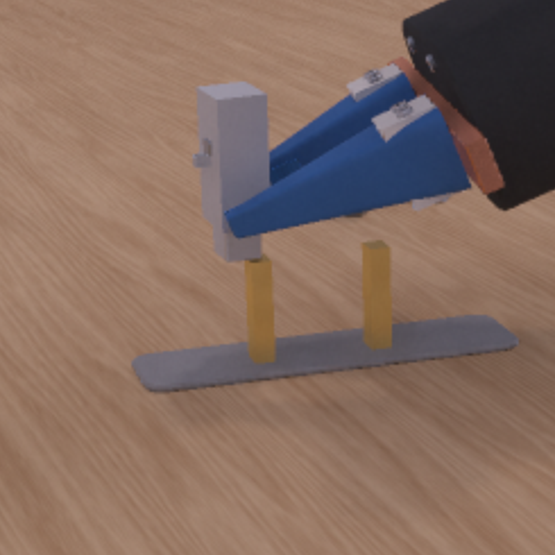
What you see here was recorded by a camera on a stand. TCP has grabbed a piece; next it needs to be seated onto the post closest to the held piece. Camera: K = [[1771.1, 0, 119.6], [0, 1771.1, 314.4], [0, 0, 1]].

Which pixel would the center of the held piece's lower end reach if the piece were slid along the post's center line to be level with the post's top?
(238, 256)
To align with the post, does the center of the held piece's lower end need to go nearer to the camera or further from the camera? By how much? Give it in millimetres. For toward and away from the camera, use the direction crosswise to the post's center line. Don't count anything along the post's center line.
Unclear from this view: probably between 11.0 mm nearer and 0.0 mm. A closer look or another angle would help.
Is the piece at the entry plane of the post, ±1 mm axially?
Yes
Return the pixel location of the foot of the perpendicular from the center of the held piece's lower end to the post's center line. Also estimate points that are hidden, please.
(257, 256)
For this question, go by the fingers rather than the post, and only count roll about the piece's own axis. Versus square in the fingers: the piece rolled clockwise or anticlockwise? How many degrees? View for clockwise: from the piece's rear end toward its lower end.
Anticlockwise, 14°
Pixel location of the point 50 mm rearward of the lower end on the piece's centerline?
(231, 96)
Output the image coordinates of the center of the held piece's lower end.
(237, 254)
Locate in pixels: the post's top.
(257, 258)
